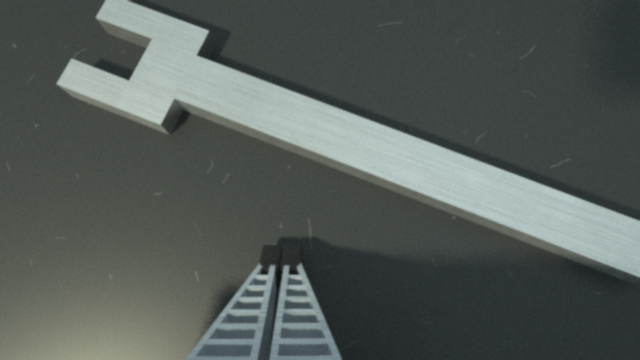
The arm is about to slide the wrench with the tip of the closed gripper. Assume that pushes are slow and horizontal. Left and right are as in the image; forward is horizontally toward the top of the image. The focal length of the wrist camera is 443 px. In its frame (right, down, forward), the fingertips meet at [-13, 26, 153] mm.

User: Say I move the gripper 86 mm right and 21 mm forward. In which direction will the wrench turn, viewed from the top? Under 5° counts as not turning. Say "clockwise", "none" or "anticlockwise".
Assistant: anticlockwise

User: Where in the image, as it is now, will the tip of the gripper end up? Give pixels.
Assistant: [525, 195]

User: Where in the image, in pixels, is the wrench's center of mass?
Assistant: [332, 137]

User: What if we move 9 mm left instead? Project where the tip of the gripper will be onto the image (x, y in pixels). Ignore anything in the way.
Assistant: [257, 253]
